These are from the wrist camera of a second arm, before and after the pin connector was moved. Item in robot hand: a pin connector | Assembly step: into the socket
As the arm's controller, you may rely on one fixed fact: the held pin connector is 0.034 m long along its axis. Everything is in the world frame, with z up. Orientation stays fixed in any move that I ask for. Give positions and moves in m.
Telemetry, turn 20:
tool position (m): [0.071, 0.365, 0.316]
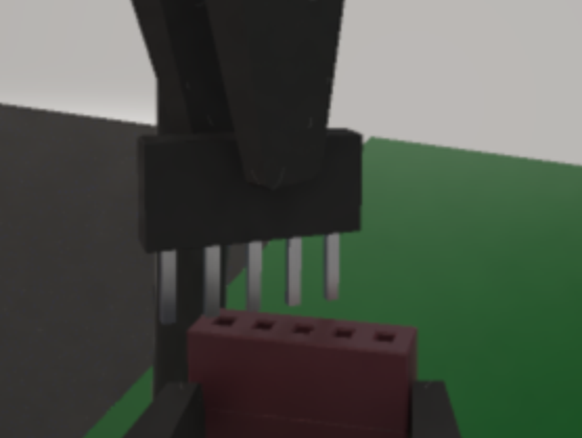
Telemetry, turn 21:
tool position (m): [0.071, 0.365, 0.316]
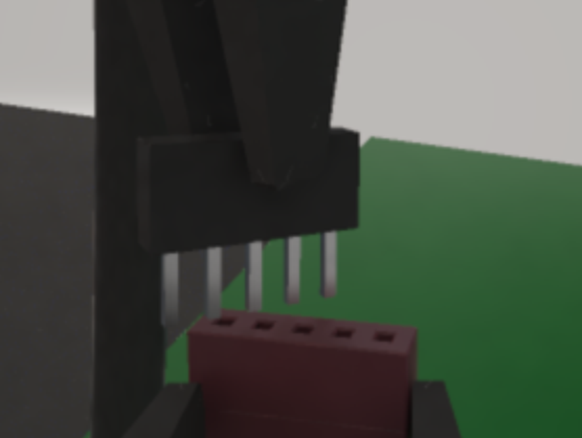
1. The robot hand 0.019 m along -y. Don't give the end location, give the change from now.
[0.000, -0.019, 0.000]
